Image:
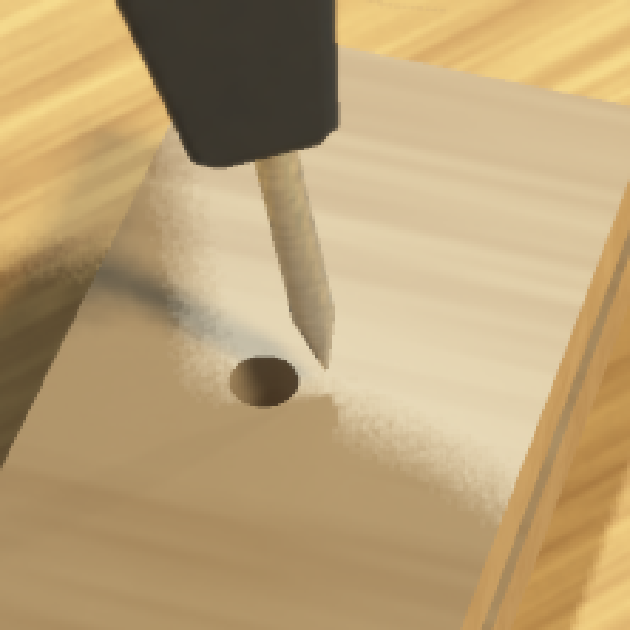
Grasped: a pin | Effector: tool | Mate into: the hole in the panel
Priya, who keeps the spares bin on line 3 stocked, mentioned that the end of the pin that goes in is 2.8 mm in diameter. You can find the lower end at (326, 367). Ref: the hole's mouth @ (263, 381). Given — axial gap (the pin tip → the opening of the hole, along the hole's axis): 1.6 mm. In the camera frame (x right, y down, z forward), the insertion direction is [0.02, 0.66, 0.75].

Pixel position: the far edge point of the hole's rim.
(264, 355)
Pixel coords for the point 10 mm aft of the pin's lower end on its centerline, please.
(295, 237)
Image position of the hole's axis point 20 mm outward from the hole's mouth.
(261, 149)
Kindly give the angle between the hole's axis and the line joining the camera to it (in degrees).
44
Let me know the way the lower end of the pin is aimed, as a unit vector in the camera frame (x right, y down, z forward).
[0.21, 0.77, 0.60]
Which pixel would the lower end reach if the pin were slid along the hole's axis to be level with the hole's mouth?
(325, 385)
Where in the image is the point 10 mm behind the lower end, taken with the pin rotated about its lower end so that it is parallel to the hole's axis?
(326, 254)
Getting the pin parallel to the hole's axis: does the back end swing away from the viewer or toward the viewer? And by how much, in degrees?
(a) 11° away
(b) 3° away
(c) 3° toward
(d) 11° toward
d
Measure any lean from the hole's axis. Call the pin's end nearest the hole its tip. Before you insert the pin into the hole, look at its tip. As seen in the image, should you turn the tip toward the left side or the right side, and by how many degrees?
The left side, 11 degrees
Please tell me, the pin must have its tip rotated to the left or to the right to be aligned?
To the left.
